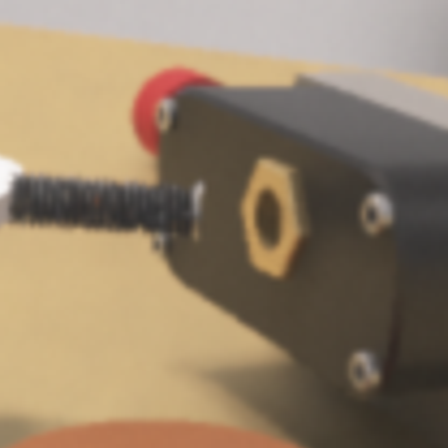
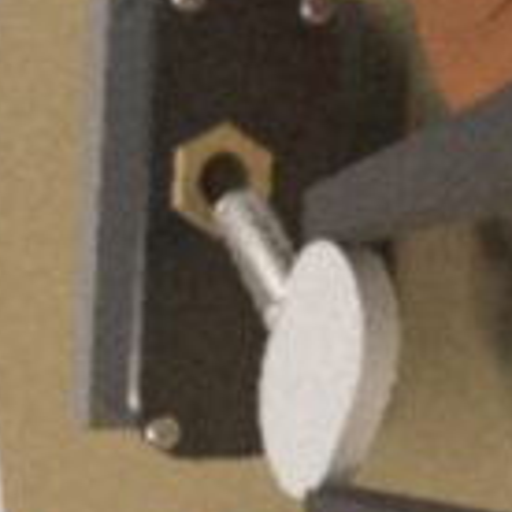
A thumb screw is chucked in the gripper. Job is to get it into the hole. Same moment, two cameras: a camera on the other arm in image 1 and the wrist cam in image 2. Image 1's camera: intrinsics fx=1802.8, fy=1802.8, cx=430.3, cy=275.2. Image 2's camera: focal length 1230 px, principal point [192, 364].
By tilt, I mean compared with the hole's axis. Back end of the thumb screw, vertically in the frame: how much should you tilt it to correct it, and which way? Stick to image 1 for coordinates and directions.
7°, down
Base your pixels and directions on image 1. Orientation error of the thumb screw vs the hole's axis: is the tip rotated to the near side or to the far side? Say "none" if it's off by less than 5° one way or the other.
Near side
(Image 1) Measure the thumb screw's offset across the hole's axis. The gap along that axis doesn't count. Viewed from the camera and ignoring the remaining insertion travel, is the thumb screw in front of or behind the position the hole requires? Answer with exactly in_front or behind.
behind
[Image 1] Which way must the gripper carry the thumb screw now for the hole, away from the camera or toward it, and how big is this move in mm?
Toward the camera, 3.8 mm.
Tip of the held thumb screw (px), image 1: [200, 212]
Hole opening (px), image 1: [268, 219]
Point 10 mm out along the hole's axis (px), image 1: [202, 223]
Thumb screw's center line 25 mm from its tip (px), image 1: [18, 199]
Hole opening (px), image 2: [225, 180]
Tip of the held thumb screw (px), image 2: [240, 210]
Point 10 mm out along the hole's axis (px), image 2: [249, 183]
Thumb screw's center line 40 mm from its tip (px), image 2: [331, 384]
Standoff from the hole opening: 8.6 mm
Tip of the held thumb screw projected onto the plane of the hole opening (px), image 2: [220, 207]
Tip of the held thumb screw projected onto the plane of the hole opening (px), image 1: [255, 209]
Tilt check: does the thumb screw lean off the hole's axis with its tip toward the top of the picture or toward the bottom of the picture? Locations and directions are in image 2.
Up
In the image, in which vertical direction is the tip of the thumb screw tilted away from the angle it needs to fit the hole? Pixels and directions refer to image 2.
Up
